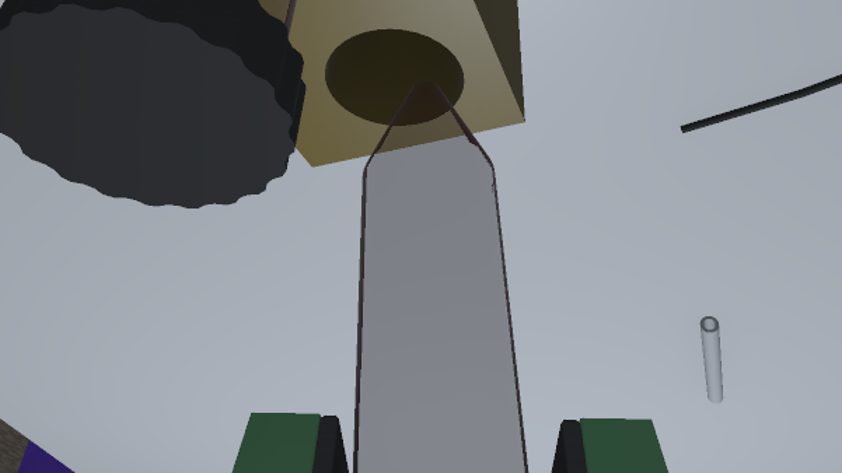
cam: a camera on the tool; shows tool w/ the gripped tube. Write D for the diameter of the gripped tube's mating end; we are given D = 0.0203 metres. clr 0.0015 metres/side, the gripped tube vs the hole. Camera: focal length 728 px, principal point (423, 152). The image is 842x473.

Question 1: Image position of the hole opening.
(394, 81)

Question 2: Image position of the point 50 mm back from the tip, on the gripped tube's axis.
(436, 379)

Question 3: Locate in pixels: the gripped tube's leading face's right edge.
(440, 92)

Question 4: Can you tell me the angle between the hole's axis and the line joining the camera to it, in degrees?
47°

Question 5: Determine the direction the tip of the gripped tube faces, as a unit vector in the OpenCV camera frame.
[-0.03, -0.77, 0.63]

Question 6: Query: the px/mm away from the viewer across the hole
4.1

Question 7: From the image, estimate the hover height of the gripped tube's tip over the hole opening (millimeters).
0.3 mm

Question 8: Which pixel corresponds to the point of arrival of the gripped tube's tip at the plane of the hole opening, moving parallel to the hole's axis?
(425, 90)

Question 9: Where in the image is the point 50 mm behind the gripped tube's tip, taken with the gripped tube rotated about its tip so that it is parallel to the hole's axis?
(411, 382)

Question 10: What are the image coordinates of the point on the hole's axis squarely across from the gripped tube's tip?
(394, 82)

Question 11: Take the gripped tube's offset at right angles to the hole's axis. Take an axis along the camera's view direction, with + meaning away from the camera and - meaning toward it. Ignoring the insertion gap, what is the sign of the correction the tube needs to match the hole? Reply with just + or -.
-

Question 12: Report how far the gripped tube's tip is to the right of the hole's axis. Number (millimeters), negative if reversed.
5.3

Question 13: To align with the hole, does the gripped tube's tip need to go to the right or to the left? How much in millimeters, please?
Left, 5.3 mm

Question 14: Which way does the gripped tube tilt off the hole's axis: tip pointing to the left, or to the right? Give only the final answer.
Left

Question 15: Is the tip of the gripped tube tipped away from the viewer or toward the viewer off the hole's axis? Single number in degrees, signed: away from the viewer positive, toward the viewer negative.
1

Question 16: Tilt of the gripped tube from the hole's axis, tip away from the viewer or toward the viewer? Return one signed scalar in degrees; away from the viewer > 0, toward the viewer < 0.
1
